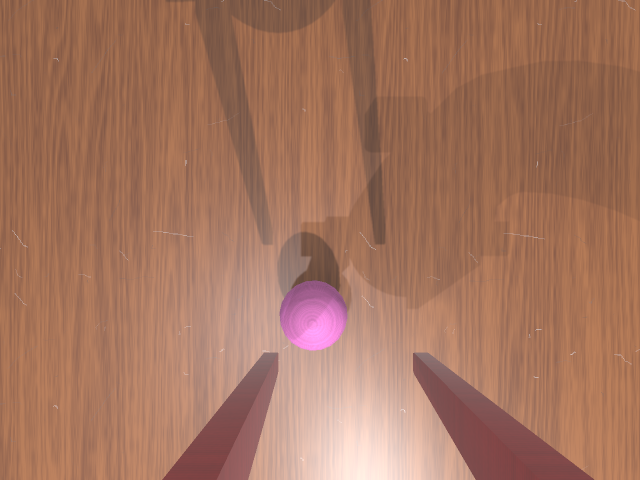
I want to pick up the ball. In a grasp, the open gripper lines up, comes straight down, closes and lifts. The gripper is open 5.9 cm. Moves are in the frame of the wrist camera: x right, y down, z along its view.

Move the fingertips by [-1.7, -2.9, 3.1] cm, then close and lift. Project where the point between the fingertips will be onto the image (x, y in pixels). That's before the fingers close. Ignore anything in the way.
[309, 285]

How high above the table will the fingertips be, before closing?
2.1 cm

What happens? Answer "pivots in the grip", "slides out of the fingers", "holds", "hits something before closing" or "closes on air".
slides out of the fingers

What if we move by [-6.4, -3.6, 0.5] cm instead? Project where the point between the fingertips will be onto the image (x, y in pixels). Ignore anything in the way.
[204, 277]
